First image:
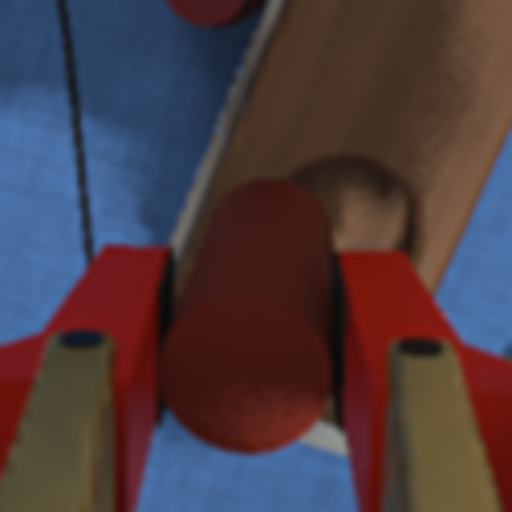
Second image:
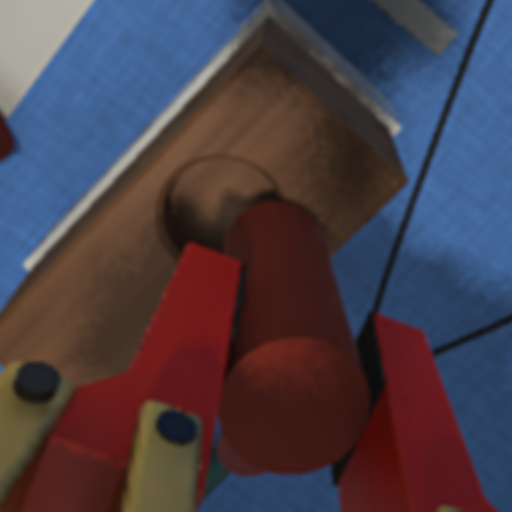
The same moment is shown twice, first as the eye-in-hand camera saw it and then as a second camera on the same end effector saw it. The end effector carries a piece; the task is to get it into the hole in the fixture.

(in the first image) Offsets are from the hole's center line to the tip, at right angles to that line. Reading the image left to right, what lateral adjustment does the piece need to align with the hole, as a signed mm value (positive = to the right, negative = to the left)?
+12.6 mm
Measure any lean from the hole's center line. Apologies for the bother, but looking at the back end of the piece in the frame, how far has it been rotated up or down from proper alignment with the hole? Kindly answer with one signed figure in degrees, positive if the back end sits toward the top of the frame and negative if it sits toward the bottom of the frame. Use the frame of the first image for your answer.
-4°
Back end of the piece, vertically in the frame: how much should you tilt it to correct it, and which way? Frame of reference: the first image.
4°, up
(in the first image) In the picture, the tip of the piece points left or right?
right
